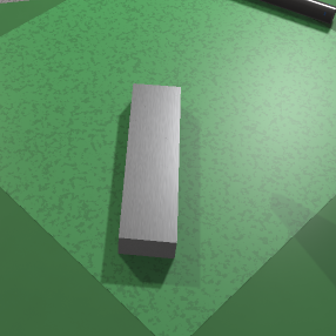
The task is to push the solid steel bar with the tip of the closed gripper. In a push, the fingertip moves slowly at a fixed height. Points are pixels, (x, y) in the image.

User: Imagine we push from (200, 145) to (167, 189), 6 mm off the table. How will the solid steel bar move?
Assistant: It slides, and turns clockwise by about 10° (seen from above).
